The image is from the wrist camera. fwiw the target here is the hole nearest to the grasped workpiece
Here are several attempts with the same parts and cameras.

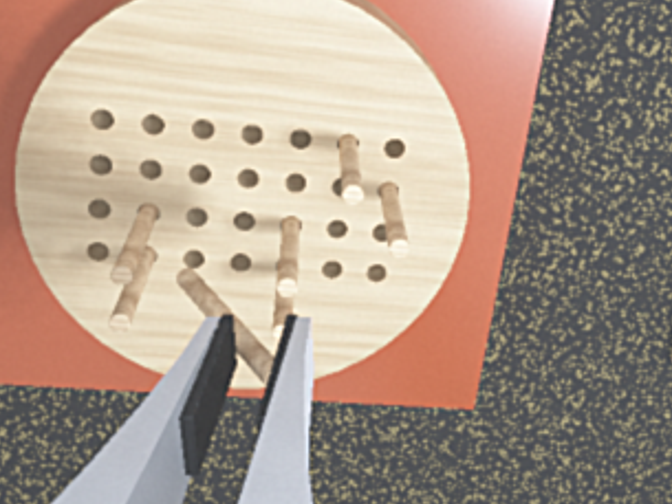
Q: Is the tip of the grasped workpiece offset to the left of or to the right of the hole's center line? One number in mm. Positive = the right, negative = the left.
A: 1.4

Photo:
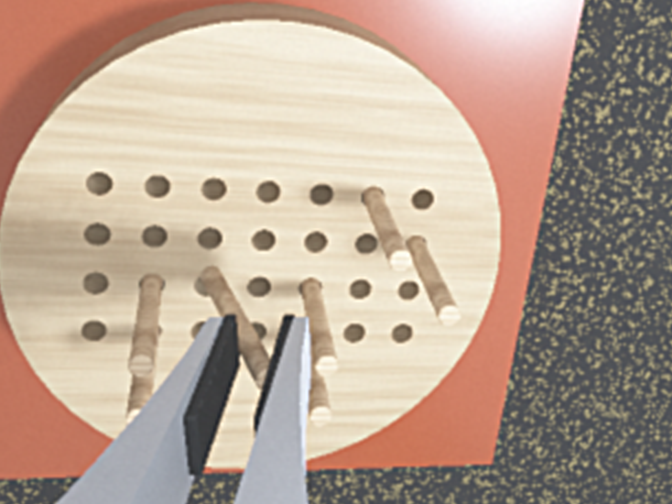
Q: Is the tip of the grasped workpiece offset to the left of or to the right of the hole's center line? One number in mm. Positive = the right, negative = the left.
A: 0.8
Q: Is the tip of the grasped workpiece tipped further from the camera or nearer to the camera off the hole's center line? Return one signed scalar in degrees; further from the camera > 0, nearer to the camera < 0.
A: 1

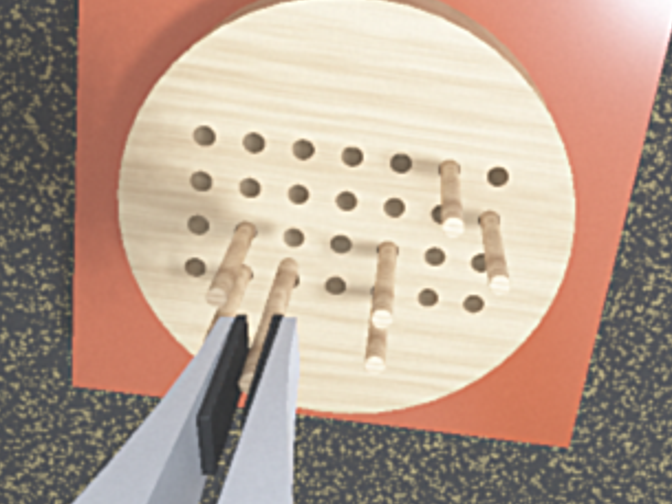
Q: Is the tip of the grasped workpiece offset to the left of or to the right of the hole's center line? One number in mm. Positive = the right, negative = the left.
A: 1.0
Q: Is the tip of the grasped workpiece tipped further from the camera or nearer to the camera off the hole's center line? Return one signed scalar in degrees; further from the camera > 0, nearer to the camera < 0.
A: 0
